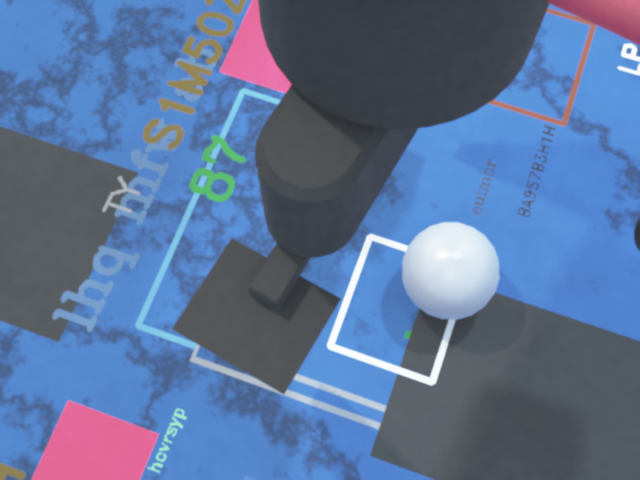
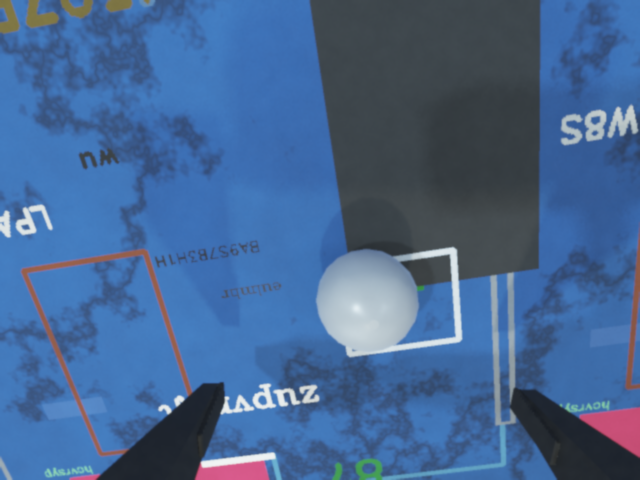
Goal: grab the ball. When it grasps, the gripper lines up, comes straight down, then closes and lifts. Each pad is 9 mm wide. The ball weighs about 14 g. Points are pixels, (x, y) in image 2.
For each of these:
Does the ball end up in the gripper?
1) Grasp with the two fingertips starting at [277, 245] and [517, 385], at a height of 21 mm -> Yes.
